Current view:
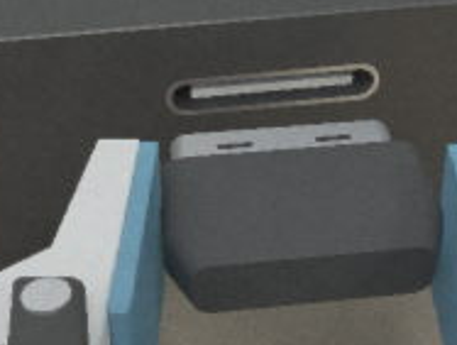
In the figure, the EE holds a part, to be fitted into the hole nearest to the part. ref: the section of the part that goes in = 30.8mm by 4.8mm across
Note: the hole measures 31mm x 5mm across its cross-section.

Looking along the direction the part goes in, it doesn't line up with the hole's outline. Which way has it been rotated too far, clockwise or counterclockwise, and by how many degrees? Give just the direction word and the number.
clockwise 2

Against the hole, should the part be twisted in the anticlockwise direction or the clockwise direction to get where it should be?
anticlockwise

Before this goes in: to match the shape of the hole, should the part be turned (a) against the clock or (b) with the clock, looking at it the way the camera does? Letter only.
a

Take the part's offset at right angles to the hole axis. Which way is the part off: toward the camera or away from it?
Toward the camera, 1 mm.

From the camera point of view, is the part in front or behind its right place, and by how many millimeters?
In front, 1 mm

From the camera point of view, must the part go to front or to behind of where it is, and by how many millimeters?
To behind, 1 mm

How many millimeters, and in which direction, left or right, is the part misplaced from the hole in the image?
1 mm, left
